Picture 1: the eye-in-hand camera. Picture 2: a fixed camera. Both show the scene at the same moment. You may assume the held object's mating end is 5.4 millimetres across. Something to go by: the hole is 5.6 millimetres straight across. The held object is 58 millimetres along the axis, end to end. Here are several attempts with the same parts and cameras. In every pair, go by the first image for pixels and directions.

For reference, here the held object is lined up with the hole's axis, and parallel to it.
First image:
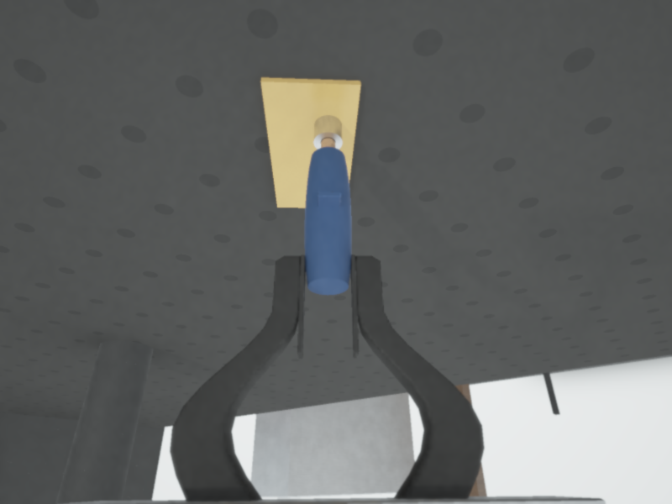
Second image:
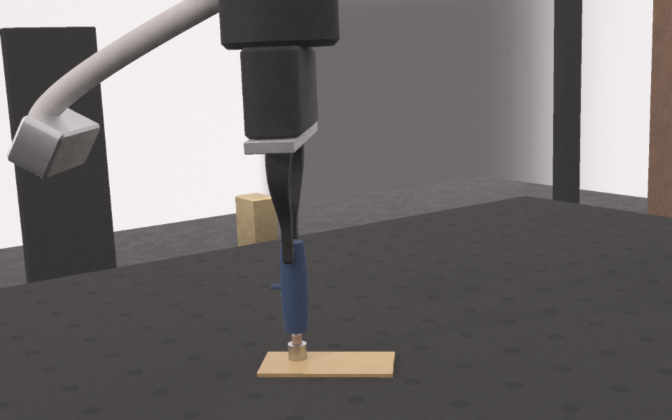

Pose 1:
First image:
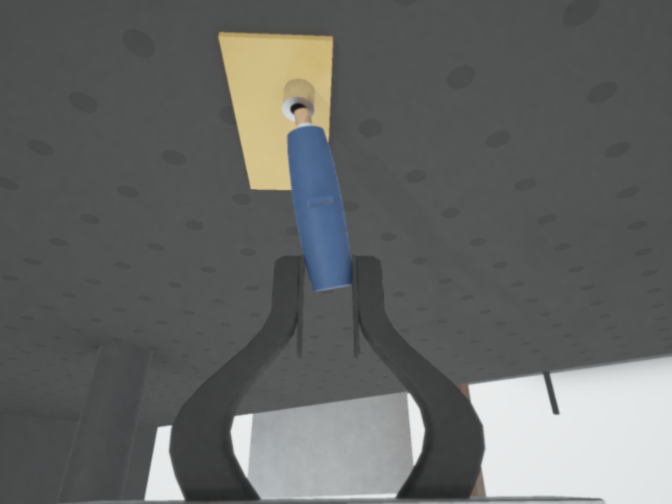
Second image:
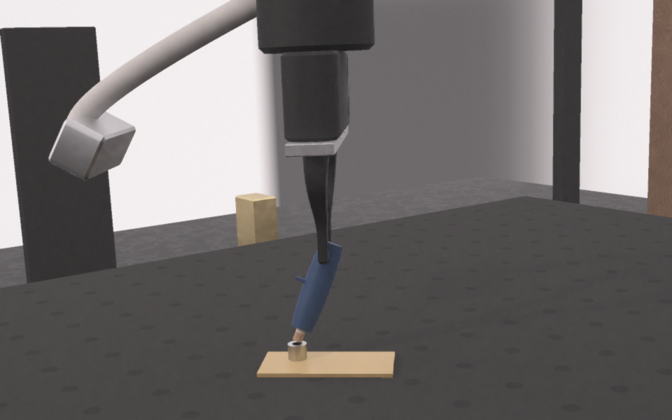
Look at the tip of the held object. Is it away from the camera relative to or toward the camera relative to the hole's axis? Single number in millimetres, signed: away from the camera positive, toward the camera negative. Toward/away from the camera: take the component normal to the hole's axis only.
0

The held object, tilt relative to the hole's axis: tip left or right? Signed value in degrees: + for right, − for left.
-12
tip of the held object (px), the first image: [301, 112]

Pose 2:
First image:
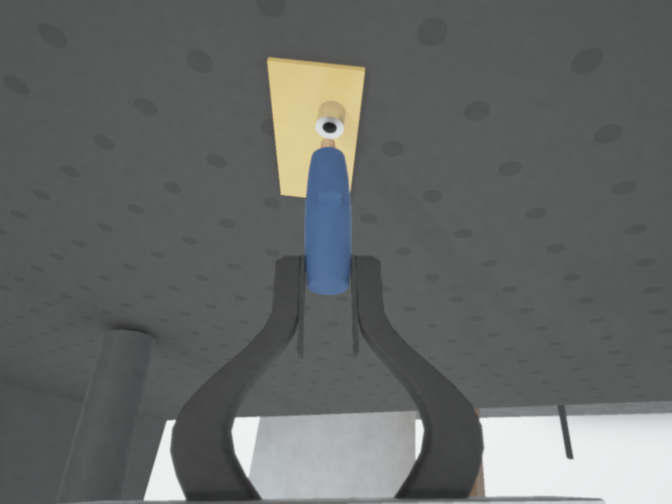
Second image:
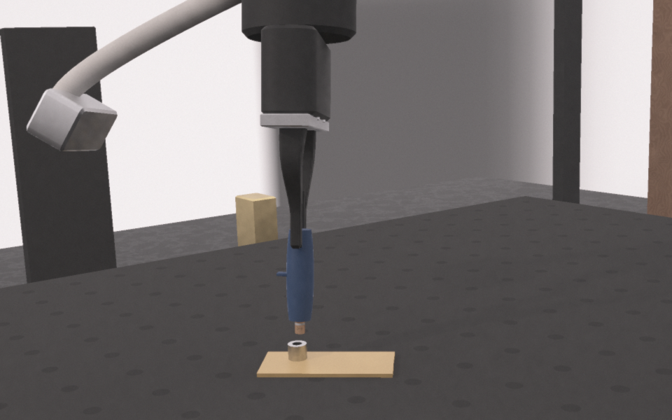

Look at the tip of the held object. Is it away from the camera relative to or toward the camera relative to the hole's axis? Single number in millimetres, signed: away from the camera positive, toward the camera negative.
2

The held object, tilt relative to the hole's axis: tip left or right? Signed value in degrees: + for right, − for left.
-7
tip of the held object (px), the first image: [328, 143]
